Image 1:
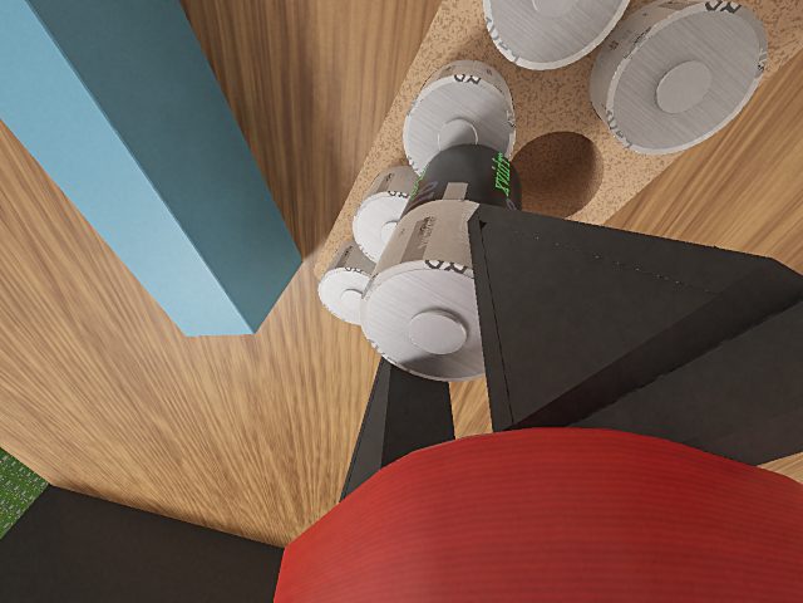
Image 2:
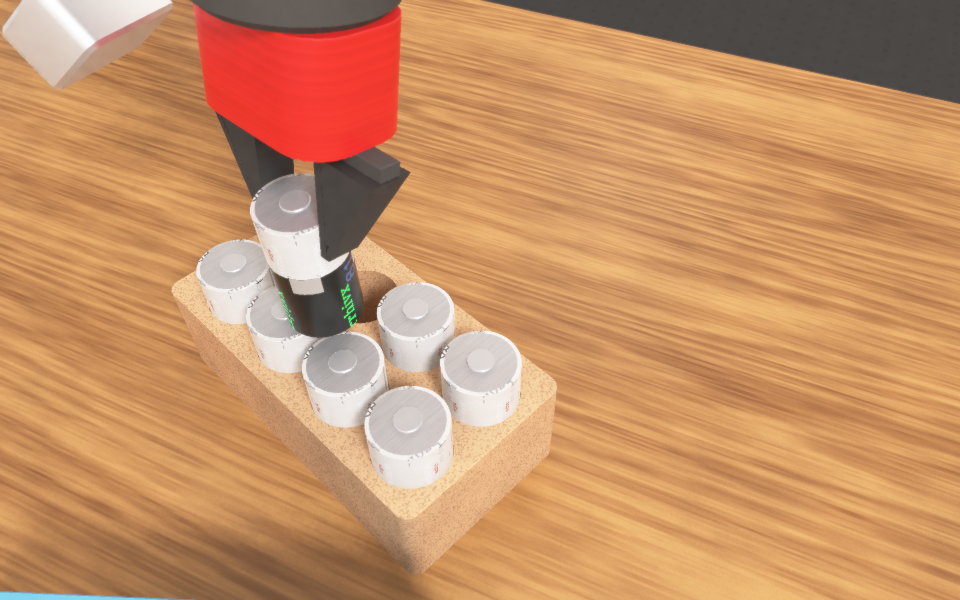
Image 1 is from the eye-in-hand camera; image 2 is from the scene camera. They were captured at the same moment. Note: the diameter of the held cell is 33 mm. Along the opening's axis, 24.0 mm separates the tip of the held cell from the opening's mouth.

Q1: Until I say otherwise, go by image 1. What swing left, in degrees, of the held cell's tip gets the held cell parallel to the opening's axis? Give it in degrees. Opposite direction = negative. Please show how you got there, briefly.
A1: Tip at [467, 196]
50 mm back along its center line: [445, 295]
If it were straight, that would be at [455, 297]
The difference has a component of 9.5 px left
At about 4.51 px/mm, that's 9.5 / 4.51 = 2.1 mm
Its tail end leans asin(2.1 / 50) = 2° that way, so its tip points right
=> 2
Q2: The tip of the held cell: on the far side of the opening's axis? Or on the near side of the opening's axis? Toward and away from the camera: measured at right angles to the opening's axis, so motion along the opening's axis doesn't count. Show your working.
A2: Image 1: tip at [467, 196], opening at [552, 180]
Image 2: tip at [325, 307], opening at [362, 296]
Let g be the gap along the axis, d the offset away from image 1's camera, and s the offset to the right in image 1
s ≈ -27.7 mm
In image 1 it looks -4.5 mm out along the axis: 0.42 g + 0.89 d + 0.2 s = -4.5
In image 2 it looks -1.9 mm out along the axis: 0.68 g - 0.17 d + 0.72 s = -1.9
Solving: g = 24.0 mm, d = -10.2 mm
=> near side
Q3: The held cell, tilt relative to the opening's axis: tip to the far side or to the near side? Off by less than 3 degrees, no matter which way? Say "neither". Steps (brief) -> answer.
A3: If it were straight, the held cell would be seen about 25° from end-on
It's seen about 25° from end-on
Its tail end leans 25 - 25 = 0°
=> neither
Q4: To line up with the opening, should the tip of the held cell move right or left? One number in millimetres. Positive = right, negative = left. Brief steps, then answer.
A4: Tip at [467, 196], opening at [552, 180]
Gap along the axis ≈ 24.0 mm
Pushed straight in, it lands at [471, 167]
Its miss has a component of 80.1 px left
Scale that way ≈ 2.9 px/mm
Offset = 80.1 / 2.9 = 27.6 mm
=> 27.6
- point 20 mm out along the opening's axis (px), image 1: [559, 205]
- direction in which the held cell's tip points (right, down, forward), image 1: [0.23, -0.64, 0.73]
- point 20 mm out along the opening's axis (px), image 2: [357, 266]
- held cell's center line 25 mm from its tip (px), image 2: [314, 268]
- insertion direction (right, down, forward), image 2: [0.01, 0.66, 0.75]
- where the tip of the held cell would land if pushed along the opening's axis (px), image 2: [333, 342]
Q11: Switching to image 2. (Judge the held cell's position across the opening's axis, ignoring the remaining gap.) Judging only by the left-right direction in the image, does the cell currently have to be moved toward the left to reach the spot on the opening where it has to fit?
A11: No
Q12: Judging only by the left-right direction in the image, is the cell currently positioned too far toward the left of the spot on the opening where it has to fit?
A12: Yes
